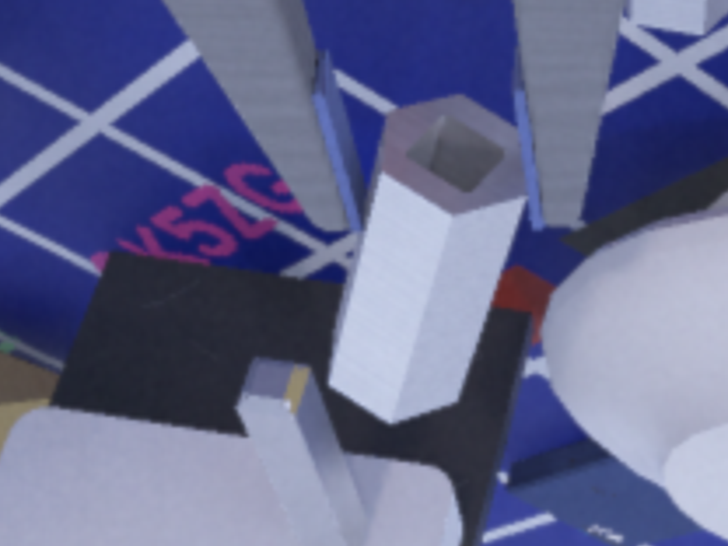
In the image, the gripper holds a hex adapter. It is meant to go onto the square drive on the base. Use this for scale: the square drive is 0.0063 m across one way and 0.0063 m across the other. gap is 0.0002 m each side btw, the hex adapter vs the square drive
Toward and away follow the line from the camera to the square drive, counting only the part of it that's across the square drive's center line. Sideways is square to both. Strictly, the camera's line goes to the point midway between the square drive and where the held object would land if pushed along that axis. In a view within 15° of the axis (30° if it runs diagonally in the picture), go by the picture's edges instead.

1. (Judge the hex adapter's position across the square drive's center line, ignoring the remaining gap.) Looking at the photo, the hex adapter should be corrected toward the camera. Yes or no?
No
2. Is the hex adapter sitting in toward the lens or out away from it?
in
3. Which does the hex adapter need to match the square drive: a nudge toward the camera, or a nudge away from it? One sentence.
It needs a nudge away from the camera.
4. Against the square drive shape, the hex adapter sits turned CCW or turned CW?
CW
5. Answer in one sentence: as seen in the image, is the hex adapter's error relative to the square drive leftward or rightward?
Its error is rightward.
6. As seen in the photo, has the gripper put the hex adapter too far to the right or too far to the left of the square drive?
It has put it too far to the right.
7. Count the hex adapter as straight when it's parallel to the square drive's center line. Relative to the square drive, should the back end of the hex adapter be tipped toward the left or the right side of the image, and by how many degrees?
Toward the left side, 19 degrees
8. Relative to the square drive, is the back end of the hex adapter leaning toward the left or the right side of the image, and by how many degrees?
Toward the right side, 19 degrees
